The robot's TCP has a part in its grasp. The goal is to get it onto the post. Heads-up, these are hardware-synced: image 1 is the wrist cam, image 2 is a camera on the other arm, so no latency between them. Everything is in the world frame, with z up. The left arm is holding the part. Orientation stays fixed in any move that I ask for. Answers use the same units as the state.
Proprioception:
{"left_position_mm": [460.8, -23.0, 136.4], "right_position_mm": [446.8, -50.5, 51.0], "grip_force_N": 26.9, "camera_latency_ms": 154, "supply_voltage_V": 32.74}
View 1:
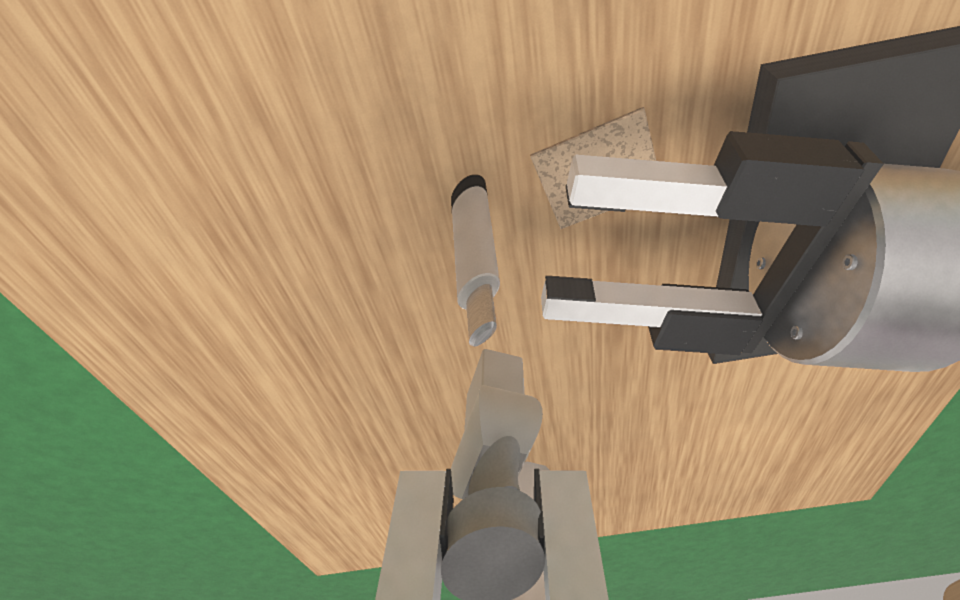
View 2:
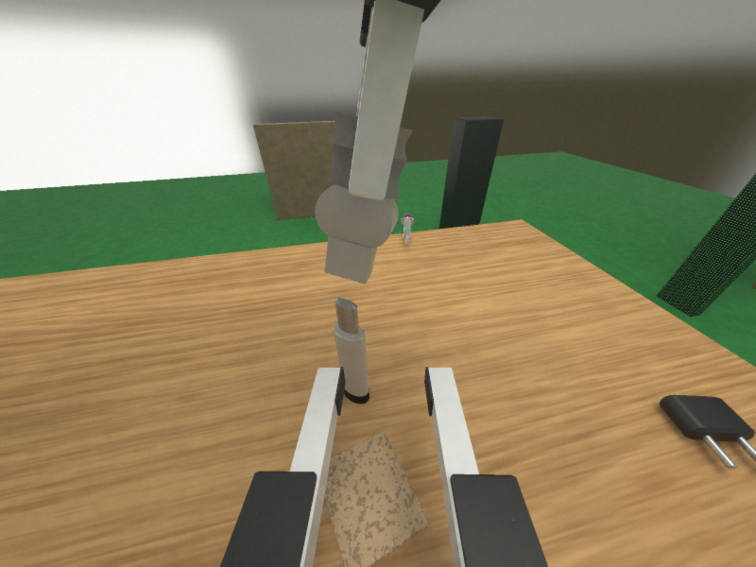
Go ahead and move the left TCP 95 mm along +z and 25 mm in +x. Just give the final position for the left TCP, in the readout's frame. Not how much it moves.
[485.8, -23.0, 231.4]
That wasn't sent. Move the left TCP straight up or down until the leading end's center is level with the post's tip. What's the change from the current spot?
[0.0, 0.0, -19.7]
